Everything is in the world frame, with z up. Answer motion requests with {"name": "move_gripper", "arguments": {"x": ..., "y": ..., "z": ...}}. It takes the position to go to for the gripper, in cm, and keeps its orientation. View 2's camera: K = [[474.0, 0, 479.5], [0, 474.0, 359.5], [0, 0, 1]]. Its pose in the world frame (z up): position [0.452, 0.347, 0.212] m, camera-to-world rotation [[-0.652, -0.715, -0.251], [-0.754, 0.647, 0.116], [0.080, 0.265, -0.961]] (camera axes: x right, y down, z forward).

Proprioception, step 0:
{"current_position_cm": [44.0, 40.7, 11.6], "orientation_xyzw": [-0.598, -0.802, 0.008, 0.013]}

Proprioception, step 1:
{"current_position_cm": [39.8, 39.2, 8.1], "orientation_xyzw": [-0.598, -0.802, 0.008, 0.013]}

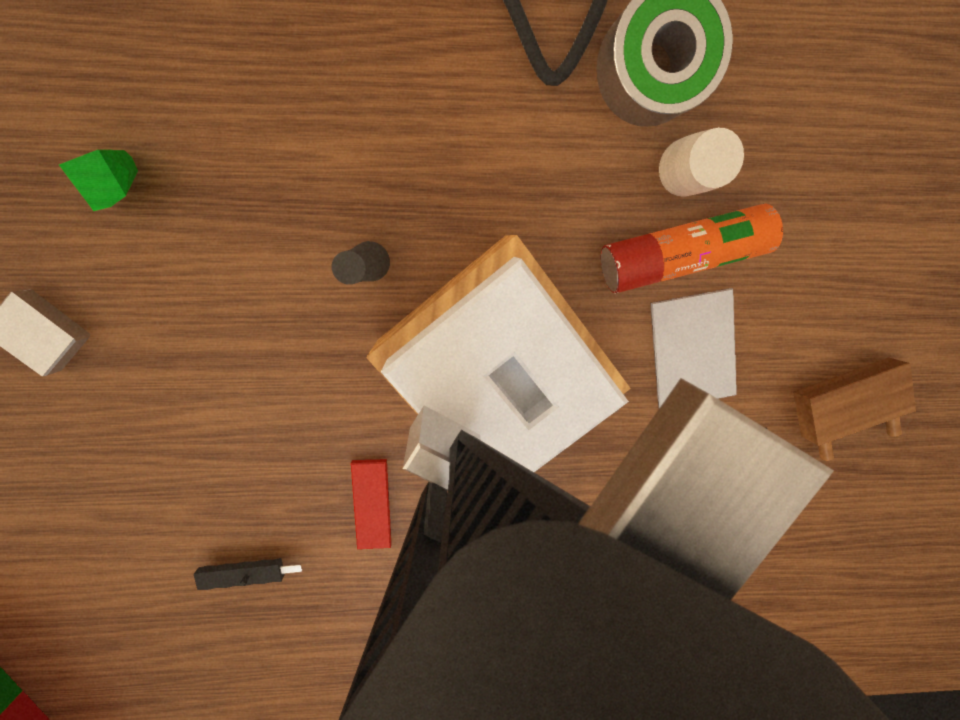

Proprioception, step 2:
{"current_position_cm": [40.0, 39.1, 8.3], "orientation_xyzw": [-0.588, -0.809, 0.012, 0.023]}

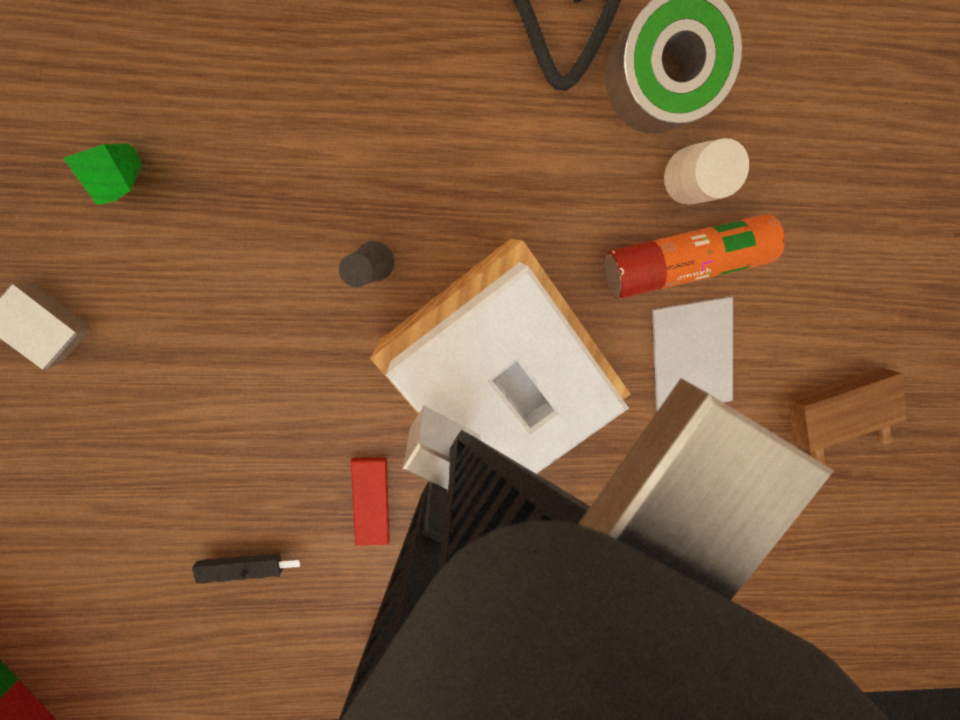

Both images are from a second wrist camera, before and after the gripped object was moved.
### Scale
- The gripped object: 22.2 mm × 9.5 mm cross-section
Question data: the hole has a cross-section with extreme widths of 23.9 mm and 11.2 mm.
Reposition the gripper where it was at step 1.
{"name": "move_gripper", "arguments": {"x": 39.8, "y": 39.2, "z": 8.1}}
